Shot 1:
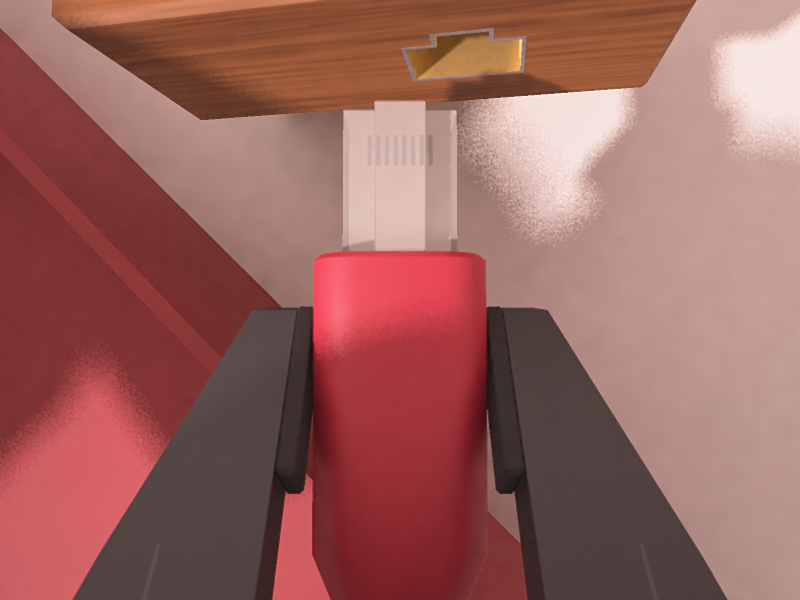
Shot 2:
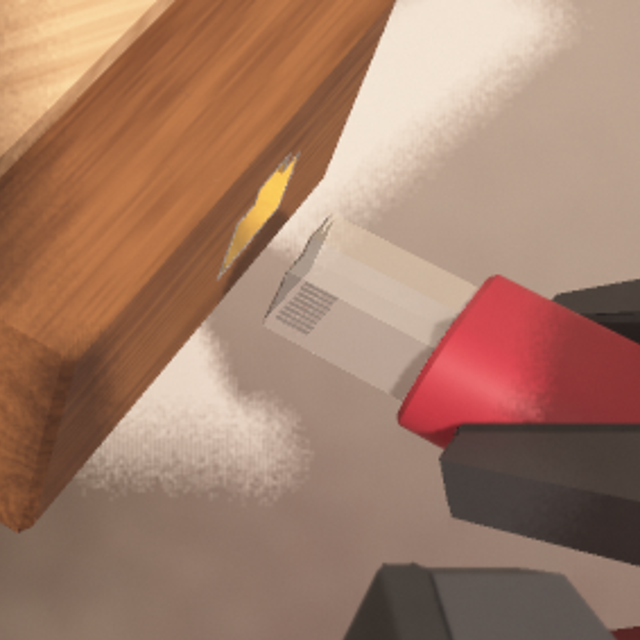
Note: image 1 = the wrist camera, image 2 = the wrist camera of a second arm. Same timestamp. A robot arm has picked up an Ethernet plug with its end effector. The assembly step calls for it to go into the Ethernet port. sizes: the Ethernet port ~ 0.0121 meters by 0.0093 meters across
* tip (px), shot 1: [400, 119]
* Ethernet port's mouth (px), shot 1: [465, 60]
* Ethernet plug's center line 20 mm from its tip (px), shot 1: [400, 304]
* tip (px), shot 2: [298, 270]
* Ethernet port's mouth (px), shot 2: [258, 215]
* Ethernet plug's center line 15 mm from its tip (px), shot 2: [443, 346]
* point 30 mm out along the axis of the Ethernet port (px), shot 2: [539, 360]
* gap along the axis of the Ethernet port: 7.3 mm
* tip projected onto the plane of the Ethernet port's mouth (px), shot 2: [231, 235]
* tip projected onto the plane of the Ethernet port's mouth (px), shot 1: [400, 54]
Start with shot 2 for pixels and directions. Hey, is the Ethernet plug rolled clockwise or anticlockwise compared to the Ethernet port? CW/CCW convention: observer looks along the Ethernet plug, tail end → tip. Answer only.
clockwise
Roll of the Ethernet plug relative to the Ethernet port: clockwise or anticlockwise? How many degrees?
11° clockwise
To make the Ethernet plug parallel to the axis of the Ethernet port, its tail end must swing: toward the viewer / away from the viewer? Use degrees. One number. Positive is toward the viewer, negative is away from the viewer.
0
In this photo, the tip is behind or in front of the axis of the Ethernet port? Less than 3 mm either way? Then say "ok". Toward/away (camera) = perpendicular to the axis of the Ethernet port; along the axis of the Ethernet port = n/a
in front
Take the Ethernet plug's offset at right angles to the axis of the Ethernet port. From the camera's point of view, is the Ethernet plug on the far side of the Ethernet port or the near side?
The near side
